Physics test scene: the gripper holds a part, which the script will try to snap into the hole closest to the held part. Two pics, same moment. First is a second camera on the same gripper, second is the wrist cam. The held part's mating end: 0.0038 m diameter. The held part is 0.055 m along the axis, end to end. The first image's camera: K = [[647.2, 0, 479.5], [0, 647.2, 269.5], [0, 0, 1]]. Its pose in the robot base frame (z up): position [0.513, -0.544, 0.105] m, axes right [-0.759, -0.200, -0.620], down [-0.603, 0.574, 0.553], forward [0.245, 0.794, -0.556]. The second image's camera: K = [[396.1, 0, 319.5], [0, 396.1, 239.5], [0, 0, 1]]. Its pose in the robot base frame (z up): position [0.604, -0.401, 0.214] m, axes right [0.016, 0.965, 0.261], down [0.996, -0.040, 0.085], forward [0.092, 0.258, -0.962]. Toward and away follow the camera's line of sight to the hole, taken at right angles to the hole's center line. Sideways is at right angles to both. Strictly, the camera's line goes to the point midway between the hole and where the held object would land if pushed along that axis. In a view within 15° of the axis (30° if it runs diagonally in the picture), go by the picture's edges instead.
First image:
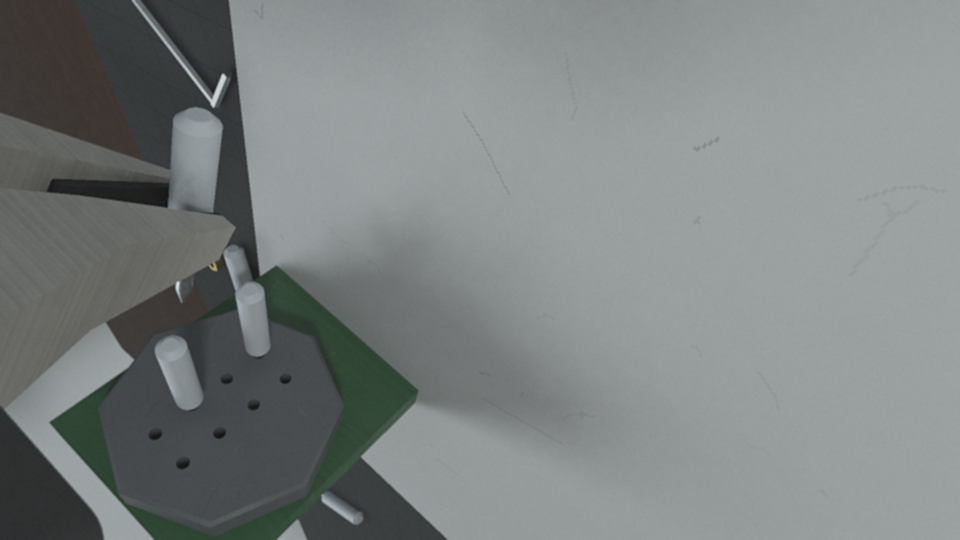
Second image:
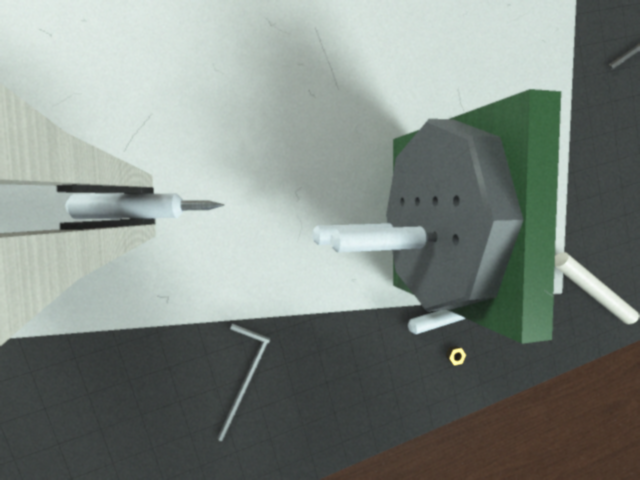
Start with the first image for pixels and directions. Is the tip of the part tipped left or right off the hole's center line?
Left
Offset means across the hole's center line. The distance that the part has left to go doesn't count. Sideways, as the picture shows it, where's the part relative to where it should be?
Too far right
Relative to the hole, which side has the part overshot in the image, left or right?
Right
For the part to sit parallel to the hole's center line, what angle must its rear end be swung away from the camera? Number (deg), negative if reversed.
-6
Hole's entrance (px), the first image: [219, 432]
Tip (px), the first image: [182, 302]
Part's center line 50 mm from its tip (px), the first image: [197, 137]
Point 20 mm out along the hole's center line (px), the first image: [212, 410]
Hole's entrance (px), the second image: [435, 201]
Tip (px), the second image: [224, 204]
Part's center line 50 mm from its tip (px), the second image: [84, 206]
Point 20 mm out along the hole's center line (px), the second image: [390, 202]
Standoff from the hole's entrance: 84.9 mm
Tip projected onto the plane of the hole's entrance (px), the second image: [433, 201]
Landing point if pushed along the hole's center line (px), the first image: [222, 430]
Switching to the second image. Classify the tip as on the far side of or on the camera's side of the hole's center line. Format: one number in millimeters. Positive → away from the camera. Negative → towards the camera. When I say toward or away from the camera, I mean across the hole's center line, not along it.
1.2
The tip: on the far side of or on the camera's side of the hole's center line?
Far side
